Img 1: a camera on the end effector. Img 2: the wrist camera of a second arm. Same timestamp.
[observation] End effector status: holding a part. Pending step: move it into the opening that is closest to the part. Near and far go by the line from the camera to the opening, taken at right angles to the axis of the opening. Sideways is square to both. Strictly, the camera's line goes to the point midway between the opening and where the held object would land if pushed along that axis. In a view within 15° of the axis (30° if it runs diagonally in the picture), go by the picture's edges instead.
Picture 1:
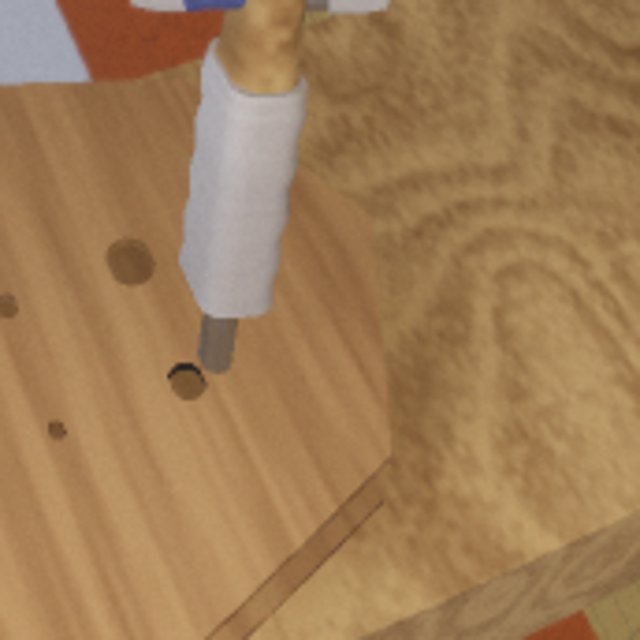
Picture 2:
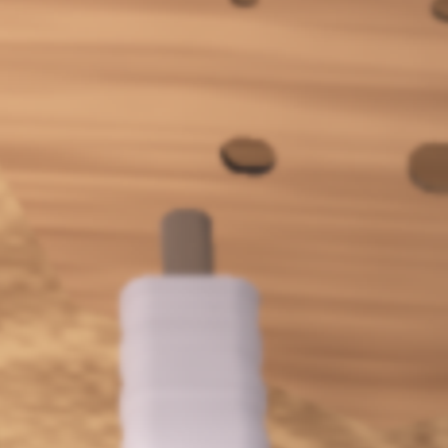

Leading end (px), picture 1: [214, 359]
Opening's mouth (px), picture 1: [187, 381]
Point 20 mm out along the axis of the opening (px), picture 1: [180, 300]
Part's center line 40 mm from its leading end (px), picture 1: [252, 94]
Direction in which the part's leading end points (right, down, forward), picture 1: [-0.14, 0.77, 0.63]
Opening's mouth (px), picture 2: [248, 156]
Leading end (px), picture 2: [186, 221]
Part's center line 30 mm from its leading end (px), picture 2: [194, 431]
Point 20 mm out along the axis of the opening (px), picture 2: [214, 246]
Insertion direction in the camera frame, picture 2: [0.14, -0.64, 0.76]
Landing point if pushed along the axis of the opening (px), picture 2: [206, 172]
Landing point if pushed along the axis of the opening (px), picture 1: [216, 403]

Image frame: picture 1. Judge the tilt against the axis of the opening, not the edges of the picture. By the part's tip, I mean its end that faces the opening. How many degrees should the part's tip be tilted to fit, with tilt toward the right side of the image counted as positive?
8.3°

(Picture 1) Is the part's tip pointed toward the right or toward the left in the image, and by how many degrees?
Toward the left, 8.3°

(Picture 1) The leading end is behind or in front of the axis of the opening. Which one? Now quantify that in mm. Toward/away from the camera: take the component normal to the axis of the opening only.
In front, 4 mm

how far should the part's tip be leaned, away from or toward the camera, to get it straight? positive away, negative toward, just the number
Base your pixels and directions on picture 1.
+15.8°

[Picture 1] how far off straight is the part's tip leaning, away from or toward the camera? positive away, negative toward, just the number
-15.8°

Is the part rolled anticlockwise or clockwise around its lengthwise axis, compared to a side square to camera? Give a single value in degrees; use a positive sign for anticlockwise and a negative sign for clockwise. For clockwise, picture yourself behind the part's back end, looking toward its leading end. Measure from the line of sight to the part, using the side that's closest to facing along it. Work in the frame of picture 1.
22.9

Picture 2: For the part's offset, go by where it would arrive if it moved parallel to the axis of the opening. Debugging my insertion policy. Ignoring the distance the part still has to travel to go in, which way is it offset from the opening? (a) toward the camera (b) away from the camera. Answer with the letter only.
b

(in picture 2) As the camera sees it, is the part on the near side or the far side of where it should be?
the far side
